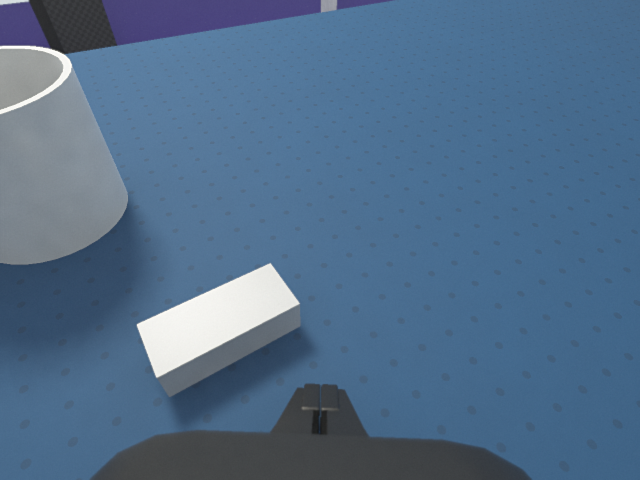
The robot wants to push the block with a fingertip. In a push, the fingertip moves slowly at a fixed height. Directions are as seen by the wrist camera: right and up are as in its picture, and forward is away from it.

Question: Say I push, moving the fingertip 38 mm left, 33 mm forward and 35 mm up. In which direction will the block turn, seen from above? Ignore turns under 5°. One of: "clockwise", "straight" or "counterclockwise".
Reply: counterclockwise
